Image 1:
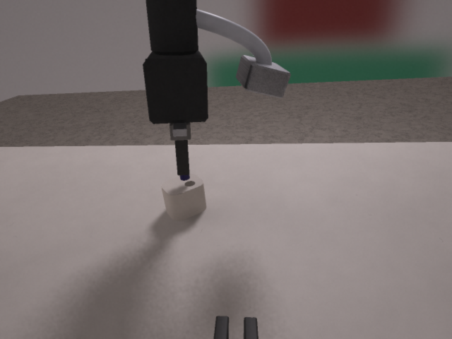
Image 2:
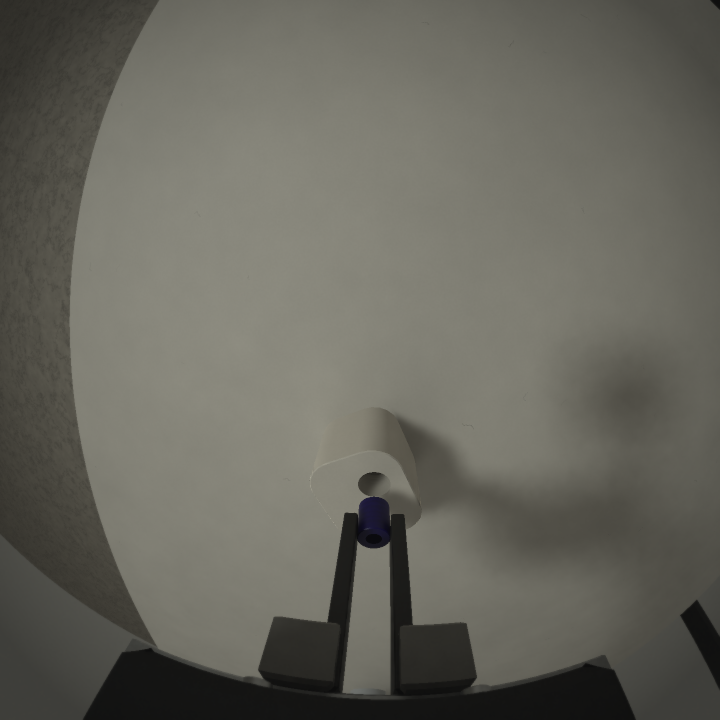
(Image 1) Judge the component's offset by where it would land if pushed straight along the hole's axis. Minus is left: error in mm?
-4.1 mm
